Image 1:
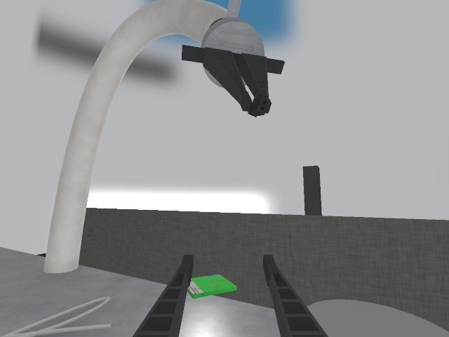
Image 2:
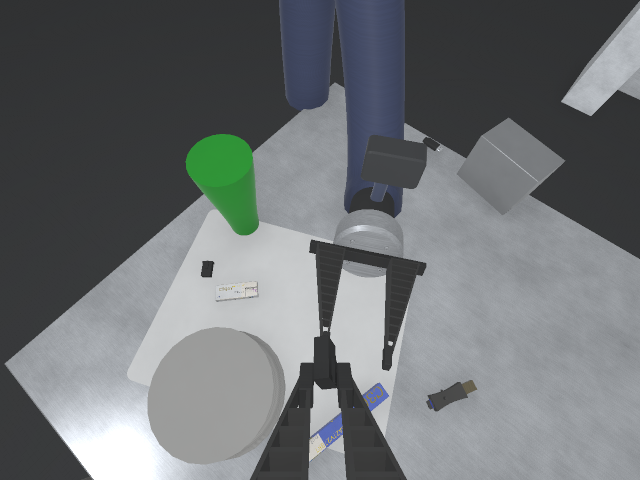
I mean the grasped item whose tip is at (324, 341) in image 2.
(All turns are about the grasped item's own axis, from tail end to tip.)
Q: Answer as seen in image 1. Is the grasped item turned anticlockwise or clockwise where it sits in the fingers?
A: clockwise

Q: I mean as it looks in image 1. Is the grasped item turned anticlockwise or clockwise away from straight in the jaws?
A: clockwise
